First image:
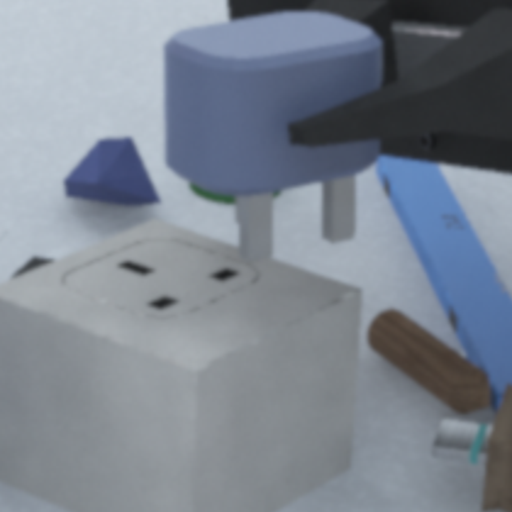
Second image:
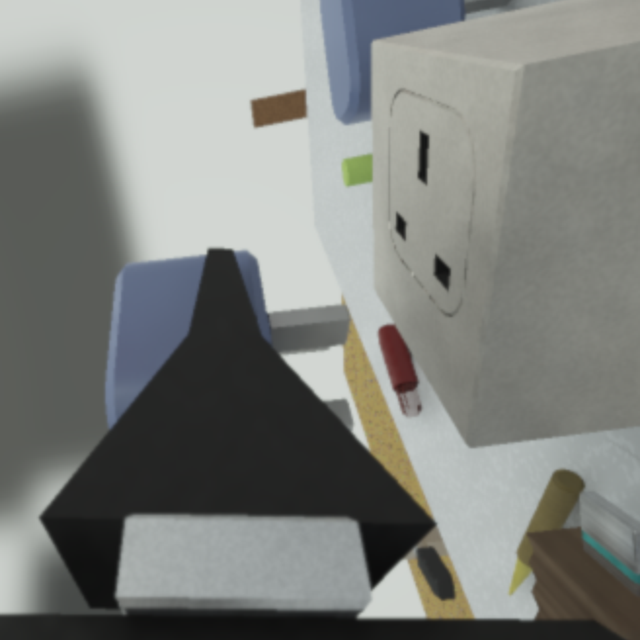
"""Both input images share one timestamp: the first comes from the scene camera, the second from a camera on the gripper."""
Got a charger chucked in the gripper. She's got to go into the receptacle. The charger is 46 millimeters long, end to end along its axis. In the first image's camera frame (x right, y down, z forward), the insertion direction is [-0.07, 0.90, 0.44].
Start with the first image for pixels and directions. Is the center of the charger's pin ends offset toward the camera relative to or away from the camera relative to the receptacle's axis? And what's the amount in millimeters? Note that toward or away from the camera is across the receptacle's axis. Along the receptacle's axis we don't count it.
toward, 13.3 mm
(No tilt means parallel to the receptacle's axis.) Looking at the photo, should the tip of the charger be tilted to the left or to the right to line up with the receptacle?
To the left.
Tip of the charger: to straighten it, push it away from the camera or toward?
Away
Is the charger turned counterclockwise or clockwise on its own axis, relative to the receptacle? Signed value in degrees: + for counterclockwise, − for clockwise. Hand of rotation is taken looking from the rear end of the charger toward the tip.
-17.9
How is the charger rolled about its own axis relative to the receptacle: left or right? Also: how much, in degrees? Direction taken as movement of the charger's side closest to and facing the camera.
left, 17.9°
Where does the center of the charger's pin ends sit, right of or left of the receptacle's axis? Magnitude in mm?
right, 24.4 mm
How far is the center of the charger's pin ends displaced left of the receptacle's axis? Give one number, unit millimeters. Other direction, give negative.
-24.4
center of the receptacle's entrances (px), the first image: (161, 277)
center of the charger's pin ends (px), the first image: (272, 237)
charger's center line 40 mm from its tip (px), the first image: (272, 60)
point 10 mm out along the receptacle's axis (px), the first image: (162, 236)
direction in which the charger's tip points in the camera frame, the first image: [-0.02, 0.92, 0.38]
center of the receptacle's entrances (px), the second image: (421, 199)
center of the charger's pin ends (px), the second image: (343, 347)
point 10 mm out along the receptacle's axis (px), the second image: (366, 209)
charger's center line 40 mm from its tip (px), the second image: (155, 367)
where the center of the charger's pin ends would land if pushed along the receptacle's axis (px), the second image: (423, 335)
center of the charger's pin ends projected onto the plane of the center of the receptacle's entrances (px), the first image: (269, 305)
